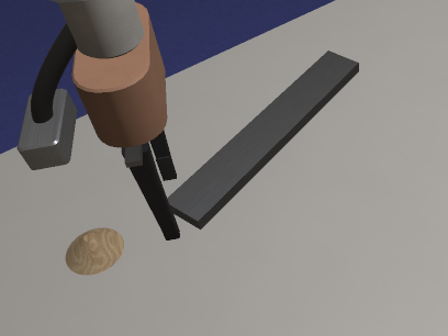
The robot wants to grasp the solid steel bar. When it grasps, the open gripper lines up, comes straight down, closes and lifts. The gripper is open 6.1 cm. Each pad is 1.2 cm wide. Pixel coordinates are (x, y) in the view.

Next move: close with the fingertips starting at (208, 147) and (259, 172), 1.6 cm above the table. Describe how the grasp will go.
The fingers miss it, and close on air.
